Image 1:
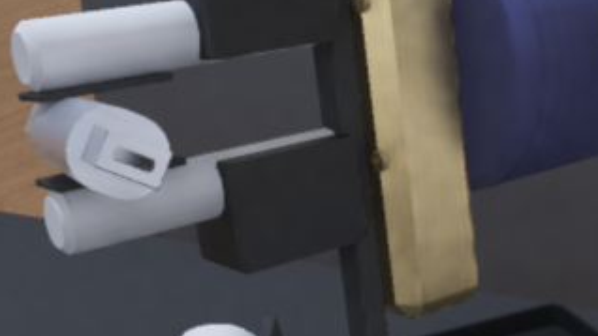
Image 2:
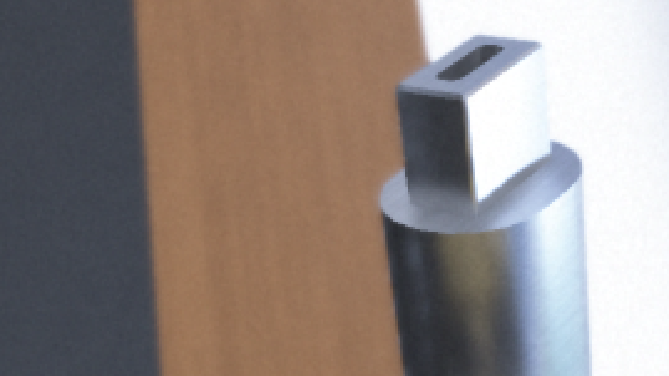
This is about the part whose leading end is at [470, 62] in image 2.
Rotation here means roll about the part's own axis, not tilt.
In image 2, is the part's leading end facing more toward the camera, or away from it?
Toward
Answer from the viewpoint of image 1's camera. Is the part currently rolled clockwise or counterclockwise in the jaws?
Clockwise
